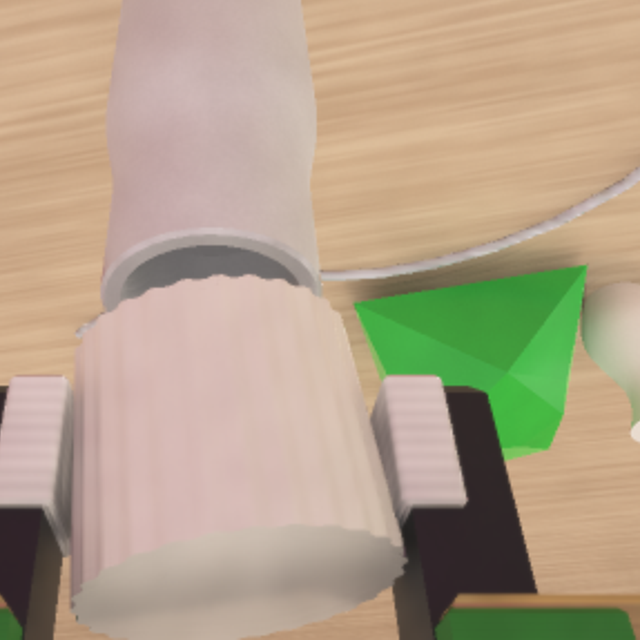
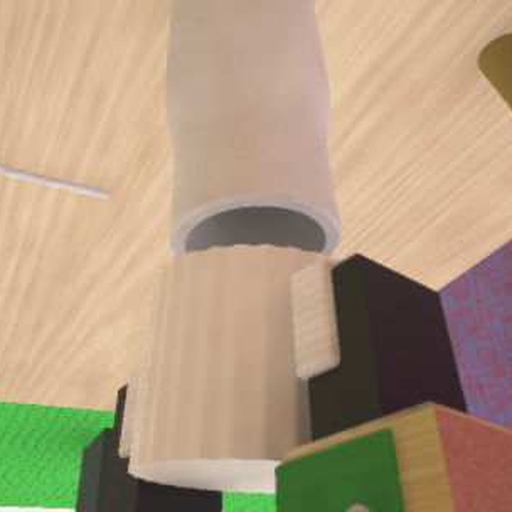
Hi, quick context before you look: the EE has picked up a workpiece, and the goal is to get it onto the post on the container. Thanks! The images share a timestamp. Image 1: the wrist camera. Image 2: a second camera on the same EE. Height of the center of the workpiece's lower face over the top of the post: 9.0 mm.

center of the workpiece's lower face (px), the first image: x=211, y=356
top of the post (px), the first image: x=211, y=301
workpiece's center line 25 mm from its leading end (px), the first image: x=235, y=549
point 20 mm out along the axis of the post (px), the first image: x=211, y=433
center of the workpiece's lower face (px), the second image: x=259, y=289
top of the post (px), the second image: x=255, y=245
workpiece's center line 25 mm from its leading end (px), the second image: x=255, y=446
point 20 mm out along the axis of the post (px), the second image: x=261, y=350
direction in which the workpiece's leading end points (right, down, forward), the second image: [0.04, -0.79, 0.62]
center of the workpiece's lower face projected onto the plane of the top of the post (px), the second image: x=256, y=245
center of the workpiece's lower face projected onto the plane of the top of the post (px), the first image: x=211, y=301
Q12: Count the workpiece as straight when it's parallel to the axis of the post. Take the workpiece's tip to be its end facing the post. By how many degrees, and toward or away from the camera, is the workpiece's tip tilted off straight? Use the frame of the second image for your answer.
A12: 5 degrees, toward the camera.
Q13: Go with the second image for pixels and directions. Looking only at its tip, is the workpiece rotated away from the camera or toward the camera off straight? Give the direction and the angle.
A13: Toward the camera, 5°
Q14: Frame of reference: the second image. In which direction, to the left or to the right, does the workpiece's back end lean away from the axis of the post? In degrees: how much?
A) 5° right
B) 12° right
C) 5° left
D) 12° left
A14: C
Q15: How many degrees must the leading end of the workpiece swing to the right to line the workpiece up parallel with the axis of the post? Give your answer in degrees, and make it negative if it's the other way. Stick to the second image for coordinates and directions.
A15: -5
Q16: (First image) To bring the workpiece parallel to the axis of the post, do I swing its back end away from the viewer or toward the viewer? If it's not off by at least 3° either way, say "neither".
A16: neither
